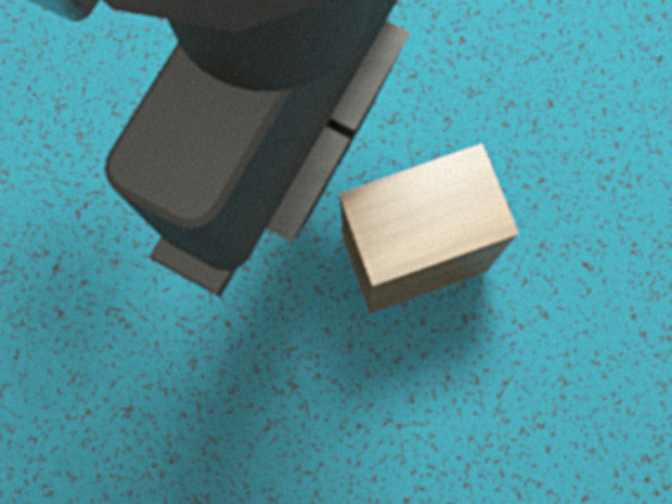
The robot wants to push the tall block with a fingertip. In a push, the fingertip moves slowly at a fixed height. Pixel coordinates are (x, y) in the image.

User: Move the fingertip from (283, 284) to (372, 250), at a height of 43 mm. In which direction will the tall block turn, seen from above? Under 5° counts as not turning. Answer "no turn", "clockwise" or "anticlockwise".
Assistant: no turn

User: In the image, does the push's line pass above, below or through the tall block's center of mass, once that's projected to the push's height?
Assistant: Through it

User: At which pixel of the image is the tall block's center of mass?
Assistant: (420, 236)
